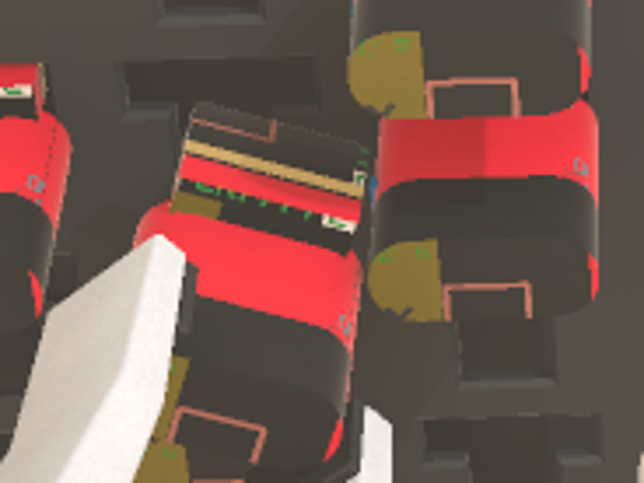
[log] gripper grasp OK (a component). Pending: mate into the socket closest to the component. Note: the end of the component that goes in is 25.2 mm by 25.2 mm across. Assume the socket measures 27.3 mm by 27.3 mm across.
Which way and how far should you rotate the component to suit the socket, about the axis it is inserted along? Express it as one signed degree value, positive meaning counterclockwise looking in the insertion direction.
+19°
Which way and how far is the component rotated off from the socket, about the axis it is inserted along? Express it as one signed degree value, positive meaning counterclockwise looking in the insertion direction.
-19°
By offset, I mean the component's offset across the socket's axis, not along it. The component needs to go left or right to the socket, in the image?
Left
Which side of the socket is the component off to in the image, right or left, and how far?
Right, 6 mm
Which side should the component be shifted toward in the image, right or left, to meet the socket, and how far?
Left, 6 mm
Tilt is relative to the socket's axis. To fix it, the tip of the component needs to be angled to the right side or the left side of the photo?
It needs to be angled to the left side.
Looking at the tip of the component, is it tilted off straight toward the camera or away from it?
Away
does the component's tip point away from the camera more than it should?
yes
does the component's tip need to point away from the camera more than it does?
no
